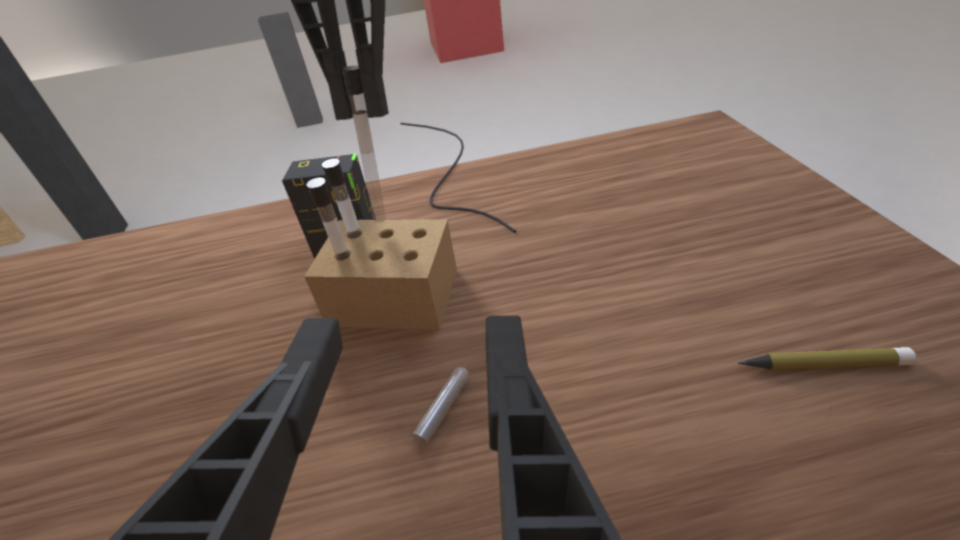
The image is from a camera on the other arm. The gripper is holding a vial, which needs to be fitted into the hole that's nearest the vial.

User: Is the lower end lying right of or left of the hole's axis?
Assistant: left

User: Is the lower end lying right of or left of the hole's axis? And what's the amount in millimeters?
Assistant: left, 1.5 mm

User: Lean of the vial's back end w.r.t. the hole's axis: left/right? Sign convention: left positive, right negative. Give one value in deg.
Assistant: -5

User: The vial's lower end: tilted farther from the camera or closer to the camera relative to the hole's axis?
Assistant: closer

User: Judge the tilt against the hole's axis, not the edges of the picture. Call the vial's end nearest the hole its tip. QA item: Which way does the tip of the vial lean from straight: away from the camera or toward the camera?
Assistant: The tip leans 3° toward the camera.

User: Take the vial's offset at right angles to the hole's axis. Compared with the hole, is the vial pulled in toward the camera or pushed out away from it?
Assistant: Pushed out

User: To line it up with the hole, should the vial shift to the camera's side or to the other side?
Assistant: the camera's side
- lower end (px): (380, 219)
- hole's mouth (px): (386, 233)
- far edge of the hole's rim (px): (385, 230)
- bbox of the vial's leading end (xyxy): [374, 216, 385, 222]
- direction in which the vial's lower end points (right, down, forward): [0.06, 0.82, 0.56]
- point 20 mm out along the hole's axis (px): (379, 209)
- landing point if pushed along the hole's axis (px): (383, 231)
